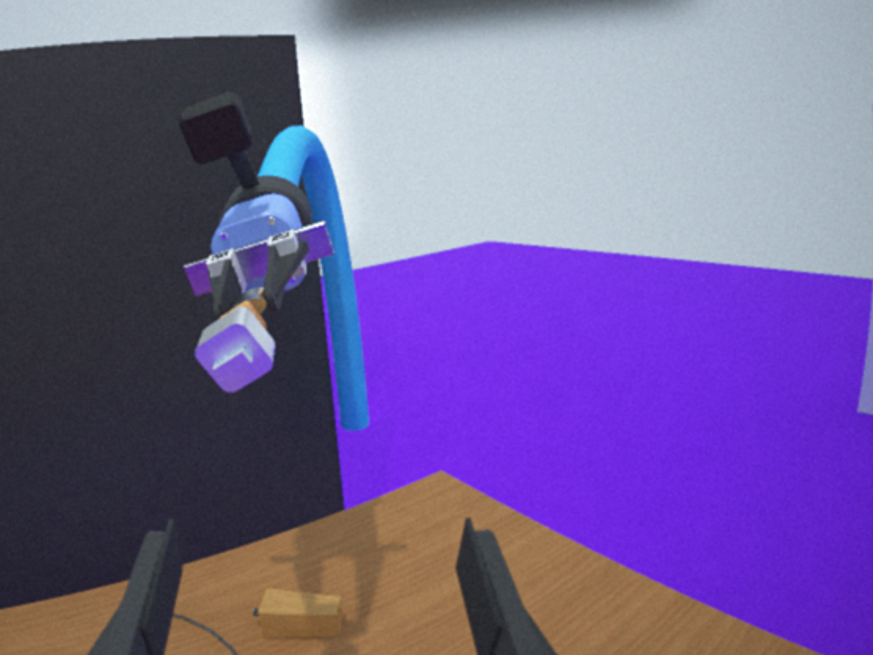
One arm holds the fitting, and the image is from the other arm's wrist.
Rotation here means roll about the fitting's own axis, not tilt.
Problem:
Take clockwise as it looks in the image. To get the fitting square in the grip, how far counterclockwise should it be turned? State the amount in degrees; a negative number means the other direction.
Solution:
-17
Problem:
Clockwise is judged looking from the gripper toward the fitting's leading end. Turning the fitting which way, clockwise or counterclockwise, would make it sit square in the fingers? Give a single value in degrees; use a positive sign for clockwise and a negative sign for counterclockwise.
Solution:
-17
